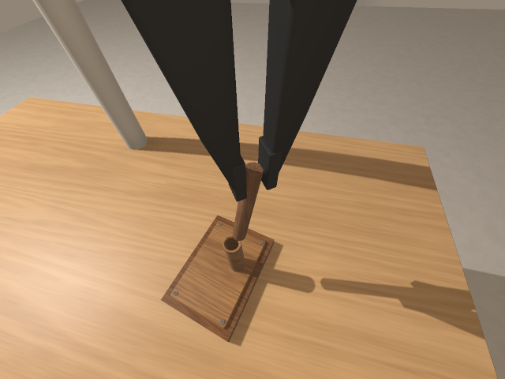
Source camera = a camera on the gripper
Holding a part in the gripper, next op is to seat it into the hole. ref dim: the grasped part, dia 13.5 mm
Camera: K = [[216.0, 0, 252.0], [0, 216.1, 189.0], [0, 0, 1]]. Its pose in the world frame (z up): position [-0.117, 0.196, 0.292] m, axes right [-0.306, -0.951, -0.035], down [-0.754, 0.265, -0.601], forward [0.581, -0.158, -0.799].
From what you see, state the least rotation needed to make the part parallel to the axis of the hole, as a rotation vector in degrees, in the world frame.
[-12, -2, 0]
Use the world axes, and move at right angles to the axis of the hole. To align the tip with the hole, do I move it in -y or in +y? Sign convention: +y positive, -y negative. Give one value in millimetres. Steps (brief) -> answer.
Move right ≈ -8.8 mm, along [-0.05, -1.00, 0.00]
Move away from the camera ≈ -1.1 mm, along [1.00, -0.05, 0.00]
y: -8.8 × -1.0 + -1.1 × -0.05 = 8.9 mm
Answer: 8.9
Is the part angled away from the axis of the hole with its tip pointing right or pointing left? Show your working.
Tip at x=239, y=235
50 mm back along its center line: x=246, y=203
If it were straight, that would be at x=233, y=208
The difference has a component of 13.2 px right
At about 1.23 px/mm, that's 13.2 / 1.23 = 10.7 mm
Its top leans asin(10.7 / 50) = 12° that way, so its tip points left
Answer: left
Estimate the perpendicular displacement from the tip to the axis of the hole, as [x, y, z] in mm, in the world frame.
[-0.7, 8.8, 0.0]
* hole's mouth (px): x=231, y=243
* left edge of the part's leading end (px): x=232, y=236
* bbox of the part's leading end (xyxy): [232, 229, 245, 240]
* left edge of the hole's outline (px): x=225, y=245
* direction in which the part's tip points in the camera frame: [-0.16, 0.66, 0.73]
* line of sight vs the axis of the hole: 24°
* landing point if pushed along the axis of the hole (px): x=240, y=240
